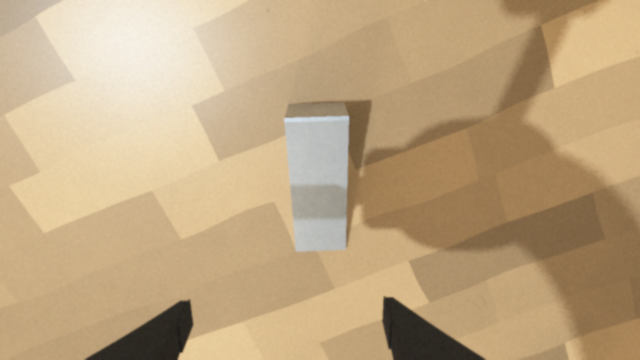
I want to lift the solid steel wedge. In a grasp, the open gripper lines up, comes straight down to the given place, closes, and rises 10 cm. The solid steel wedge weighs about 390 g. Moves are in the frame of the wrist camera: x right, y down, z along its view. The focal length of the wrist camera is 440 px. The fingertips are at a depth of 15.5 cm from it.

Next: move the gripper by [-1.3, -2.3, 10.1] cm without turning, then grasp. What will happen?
A finger hits the solid steel wedge on the way in.
